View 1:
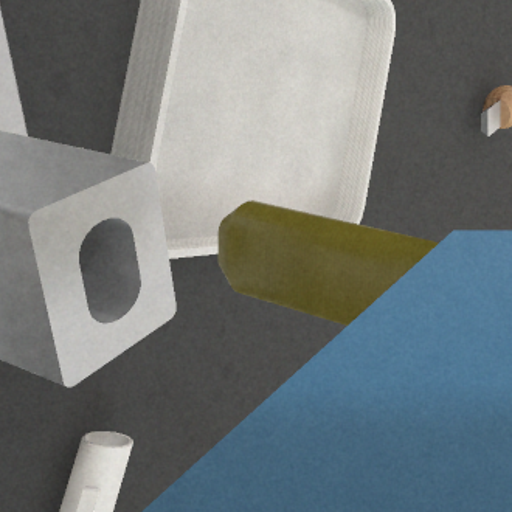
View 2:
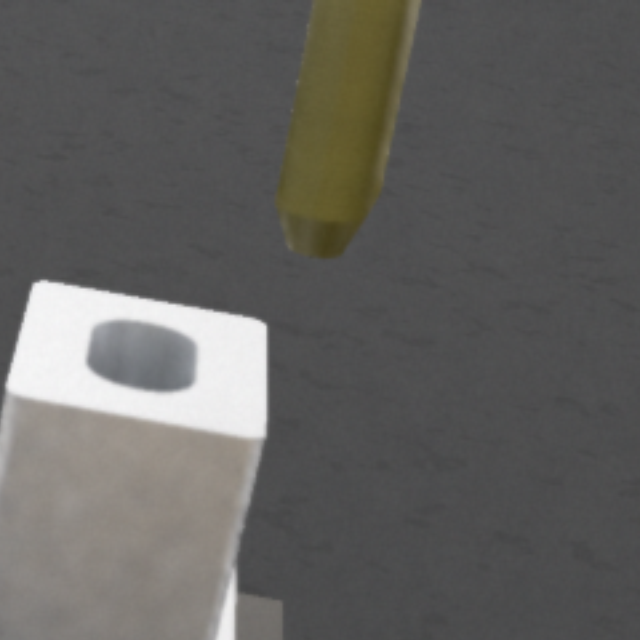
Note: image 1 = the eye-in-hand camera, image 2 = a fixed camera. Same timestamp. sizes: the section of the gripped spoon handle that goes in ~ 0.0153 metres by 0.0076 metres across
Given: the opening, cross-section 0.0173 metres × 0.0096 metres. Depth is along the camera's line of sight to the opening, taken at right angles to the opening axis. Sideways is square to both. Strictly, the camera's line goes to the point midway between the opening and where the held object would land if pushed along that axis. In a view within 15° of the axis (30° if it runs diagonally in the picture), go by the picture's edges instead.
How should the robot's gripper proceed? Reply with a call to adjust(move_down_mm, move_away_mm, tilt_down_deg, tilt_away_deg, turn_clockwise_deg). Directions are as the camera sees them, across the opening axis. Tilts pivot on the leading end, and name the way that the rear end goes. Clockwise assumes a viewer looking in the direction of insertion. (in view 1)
adjust(9.1, -8.8, 0, 2, -10)
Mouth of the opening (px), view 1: [111, 270]
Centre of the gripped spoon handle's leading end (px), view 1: [228, 241]
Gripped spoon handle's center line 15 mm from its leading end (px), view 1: [301, 261]
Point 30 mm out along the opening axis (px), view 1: [265, 318]
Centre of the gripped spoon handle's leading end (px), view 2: [319, 242]
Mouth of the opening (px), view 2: [142, 354]
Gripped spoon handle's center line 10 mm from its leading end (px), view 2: [342, 126]
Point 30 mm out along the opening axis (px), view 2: [214, 10]
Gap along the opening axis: 12 mm
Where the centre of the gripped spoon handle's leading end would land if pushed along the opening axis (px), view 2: [287, 374]
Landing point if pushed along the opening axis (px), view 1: [173, 227]
